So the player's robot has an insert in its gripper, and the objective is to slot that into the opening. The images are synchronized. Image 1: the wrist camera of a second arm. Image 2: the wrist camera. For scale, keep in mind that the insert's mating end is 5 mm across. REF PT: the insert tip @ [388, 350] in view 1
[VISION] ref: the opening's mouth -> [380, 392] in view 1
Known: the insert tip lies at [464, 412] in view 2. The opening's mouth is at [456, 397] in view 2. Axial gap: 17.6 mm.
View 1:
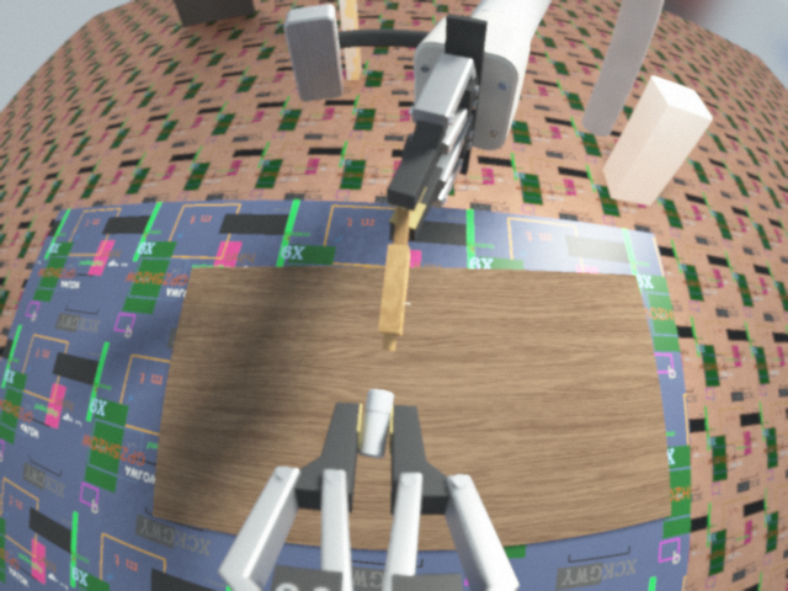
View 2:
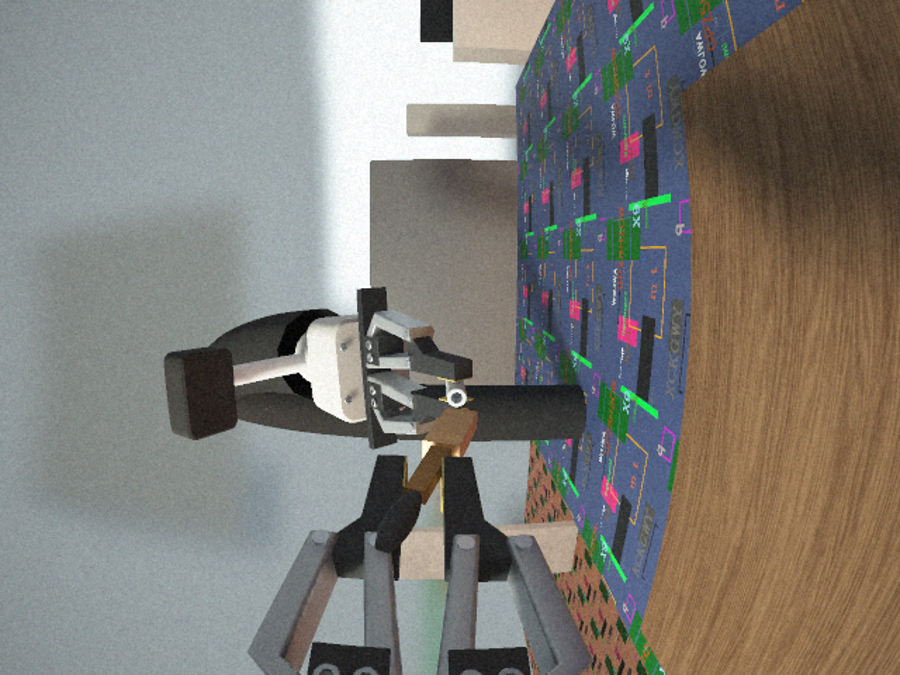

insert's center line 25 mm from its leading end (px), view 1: [395, 288]
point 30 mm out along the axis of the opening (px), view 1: [392, 318]
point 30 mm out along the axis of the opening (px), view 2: [460, 423]
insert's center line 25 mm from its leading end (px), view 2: [451, 435]
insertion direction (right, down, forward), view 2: [-0.04, -0.25, 0.97]
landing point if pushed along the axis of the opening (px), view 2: [462, 398]
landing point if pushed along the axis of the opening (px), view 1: [381, 394]
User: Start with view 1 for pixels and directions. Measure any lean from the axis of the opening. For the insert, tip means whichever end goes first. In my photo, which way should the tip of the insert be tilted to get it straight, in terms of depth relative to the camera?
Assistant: Toward the camera
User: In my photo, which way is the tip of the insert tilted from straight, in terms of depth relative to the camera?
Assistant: Away from the camera
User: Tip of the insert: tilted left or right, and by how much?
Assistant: Right by 2°
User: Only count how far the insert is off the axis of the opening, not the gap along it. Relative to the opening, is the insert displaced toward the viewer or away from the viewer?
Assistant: Away from the viewer
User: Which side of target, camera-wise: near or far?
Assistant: Far.
